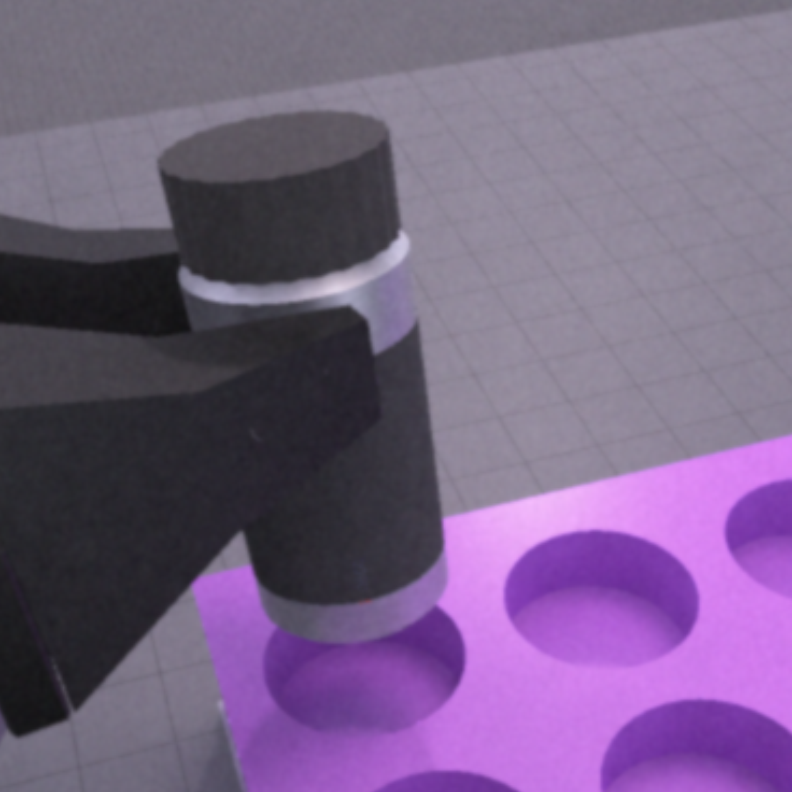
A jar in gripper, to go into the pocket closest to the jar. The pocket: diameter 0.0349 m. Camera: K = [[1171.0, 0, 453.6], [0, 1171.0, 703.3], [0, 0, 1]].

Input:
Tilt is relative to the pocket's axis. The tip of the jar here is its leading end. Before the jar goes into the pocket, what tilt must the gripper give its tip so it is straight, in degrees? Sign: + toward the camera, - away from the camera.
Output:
-10°
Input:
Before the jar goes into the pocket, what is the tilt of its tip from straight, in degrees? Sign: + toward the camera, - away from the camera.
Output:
+10°
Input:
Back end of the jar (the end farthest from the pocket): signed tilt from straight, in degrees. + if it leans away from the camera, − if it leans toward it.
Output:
10°
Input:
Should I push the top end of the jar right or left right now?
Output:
Right
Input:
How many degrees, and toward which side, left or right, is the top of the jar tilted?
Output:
3 degrees, left
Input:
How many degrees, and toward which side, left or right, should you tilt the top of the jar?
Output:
3 degrees, right
